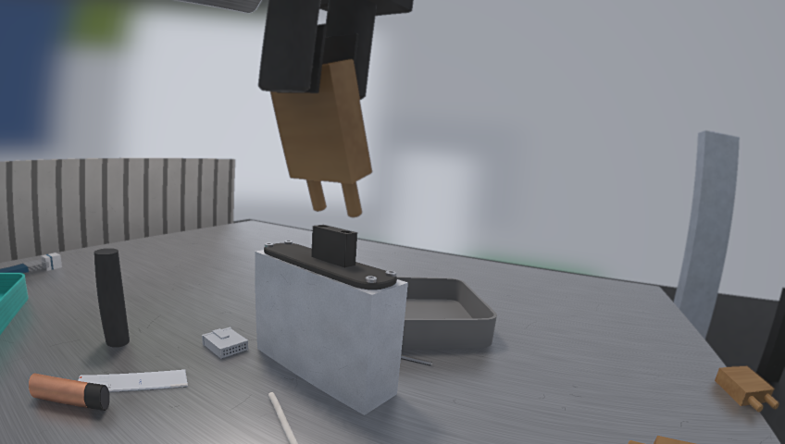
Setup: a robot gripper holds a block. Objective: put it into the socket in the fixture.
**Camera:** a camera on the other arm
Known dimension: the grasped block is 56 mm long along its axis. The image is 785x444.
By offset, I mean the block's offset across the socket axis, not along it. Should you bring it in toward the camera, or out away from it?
Out away from it
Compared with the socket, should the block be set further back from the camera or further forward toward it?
Further back
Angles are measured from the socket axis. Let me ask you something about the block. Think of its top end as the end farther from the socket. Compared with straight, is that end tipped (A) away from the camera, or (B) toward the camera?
B
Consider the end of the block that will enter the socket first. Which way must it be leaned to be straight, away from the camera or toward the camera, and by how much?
Toward the camera, 15°
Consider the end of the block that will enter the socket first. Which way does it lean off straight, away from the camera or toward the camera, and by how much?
Away from the camera, 15°
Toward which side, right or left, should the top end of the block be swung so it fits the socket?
right
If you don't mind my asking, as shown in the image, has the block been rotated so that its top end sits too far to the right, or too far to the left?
Its top end sits 15° too far to the left.
